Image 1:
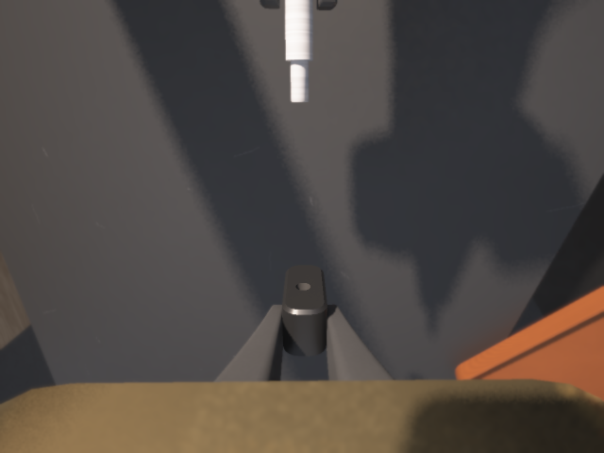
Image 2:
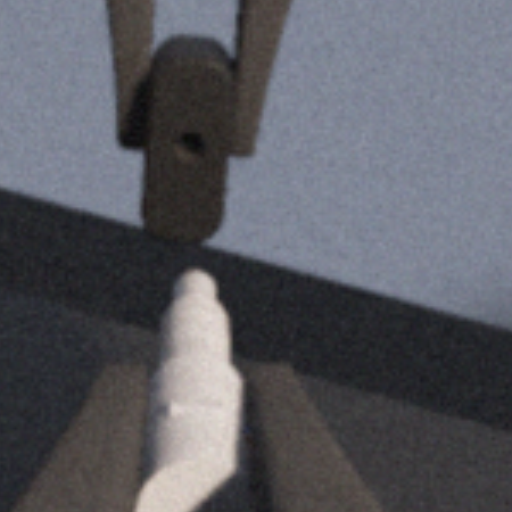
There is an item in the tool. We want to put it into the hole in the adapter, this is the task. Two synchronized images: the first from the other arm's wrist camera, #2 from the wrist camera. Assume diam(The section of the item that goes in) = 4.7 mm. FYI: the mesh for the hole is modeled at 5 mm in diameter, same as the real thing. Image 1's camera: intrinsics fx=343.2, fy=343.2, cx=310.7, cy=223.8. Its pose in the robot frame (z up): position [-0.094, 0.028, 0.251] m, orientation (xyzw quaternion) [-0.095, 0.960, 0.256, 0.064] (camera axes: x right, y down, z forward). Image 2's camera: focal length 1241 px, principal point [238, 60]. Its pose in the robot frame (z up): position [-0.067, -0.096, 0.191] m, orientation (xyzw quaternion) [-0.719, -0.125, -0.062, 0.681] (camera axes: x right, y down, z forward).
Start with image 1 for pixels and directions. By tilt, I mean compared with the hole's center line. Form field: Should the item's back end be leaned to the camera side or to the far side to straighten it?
The back end should be leaned 3° to the far side.
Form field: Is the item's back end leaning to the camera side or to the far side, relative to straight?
The back end leans 3° to the camera side.
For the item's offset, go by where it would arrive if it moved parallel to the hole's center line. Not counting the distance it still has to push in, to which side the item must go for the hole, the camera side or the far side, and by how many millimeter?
To the far side, 2.2 mm.
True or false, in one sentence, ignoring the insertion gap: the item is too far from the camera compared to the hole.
False, it is not too far from the camera.
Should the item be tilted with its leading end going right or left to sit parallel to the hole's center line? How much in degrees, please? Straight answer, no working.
0 degrees
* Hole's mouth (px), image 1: [303, 286]
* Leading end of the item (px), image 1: [299, 101]
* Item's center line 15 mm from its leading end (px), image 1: [299, 40]
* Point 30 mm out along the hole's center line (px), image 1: [302, 200]
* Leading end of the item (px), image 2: [194, 289]
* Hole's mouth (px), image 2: [190, 146]
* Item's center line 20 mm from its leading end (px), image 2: [195, 366]
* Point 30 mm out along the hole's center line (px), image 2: [189, 215]
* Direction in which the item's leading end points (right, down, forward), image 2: [-0.04, -0.21, 0.98]
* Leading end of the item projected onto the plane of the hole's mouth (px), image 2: [196, 134]
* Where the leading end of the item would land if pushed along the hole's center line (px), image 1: [300, 289]
